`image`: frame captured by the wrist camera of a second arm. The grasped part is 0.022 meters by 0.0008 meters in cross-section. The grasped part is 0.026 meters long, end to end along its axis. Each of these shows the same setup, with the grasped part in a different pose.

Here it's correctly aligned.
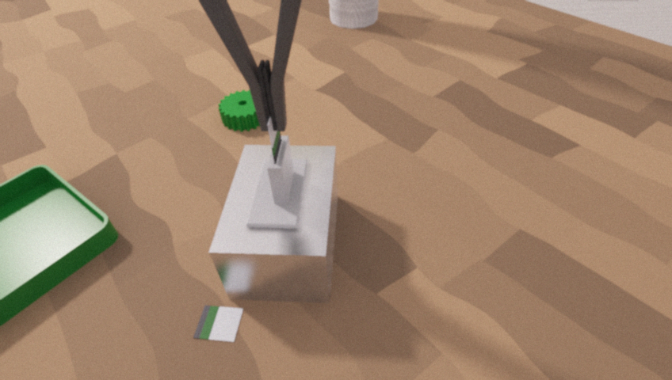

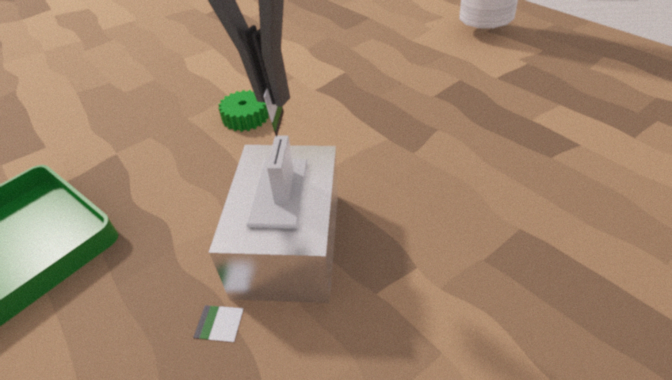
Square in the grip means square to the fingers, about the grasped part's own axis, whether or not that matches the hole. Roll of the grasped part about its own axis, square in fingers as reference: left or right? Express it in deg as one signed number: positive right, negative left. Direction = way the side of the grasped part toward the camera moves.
23
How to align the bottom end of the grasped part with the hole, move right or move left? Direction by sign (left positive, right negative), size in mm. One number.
3.7
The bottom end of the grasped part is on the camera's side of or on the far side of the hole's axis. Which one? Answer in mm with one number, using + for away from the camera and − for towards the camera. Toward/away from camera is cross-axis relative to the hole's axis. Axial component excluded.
-1.1
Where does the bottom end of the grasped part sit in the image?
(280, 124)

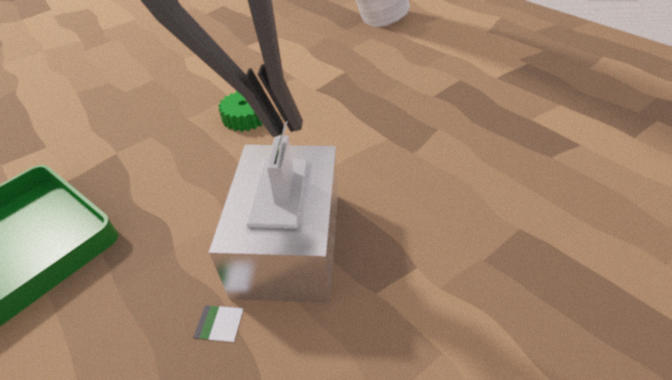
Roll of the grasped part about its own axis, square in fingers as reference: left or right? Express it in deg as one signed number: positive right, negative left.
1
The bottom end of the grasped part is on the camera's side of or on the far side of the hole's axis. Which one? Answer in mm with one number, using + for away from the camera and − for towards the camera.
-2.1
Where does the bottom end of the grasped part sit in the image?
(277, 151)

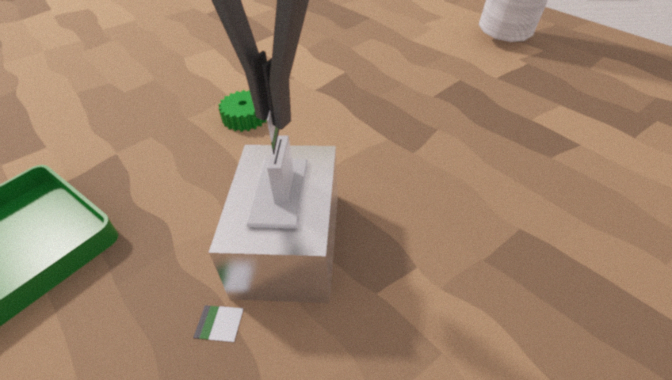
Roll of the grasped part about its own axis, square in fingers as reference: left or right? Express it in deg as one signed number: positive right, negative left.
31
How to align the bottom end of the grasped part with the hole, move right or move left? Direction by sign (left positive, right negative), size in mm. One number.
0.3
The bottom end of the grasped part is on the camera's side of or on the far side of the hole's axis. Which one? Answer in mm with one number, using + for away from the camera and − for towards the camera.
-2.6
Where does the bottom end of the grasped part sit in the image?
(276, 140)

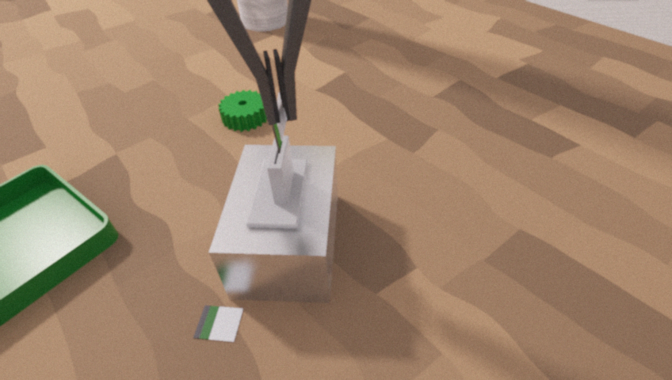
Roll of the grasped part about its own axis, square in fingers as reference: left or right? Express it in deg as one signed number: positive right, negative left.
-1
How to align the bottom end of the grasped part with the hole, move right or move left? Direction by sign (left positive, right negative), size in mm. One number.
-0.1
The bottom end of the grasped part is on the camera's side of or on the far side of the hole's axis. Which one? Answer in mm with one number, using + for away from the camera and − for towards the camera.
0.1
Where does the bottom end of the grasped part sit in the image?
(276, 140)

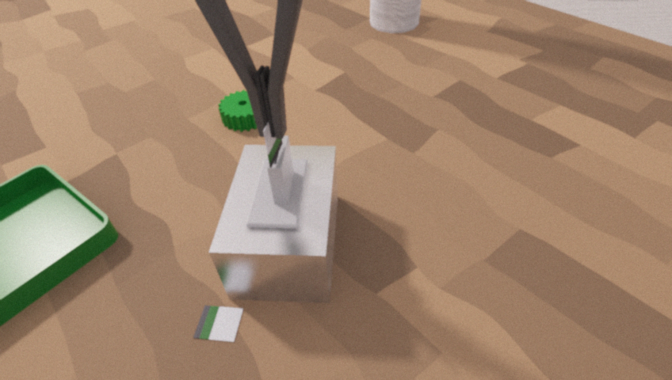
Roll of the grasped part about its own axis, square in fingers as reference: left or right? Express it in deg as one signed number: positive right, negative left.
0
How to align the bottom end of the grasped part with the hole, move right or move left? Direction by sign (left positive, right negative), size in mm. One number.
-1.3
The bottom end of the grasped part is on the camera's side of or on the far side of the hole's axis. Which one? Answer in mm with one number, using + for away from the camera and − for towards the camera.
-5.8
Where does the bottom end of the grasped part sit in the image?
(276, 155)

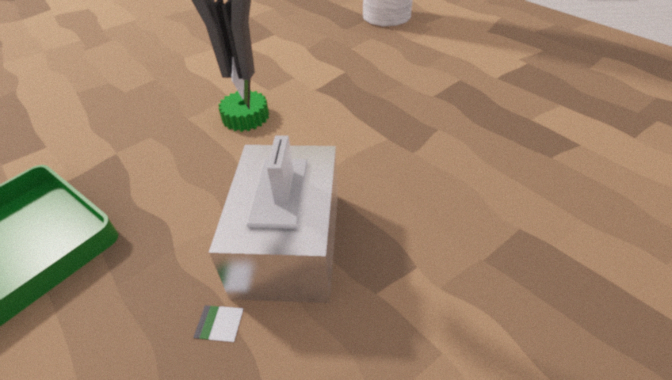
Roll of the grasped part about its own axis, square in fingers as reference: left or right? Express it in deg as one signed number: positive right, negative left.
16
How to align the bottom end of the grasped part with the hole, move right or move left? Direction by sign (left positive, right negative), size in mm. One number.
-9.9
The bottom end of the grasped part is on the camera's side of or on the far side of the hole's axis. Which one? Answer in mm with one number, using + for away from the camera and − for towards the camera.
20.9
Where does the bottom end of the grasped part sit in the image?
(249, 93)

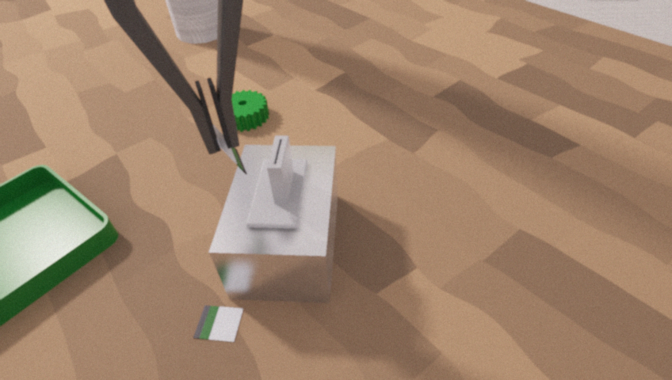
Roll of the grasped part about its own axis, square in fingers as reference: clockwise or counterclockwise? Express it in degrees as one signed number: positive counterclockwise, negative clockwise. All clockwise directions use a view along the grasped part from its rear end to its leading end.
0
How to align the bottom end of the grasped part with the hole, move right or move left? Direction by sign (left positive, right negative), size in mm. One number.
-22.1
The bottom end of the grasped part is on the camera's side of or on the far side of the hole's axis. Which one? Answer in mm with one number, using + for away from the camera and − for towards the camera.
-3.9
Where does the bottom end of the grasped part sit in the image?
(241, 162)
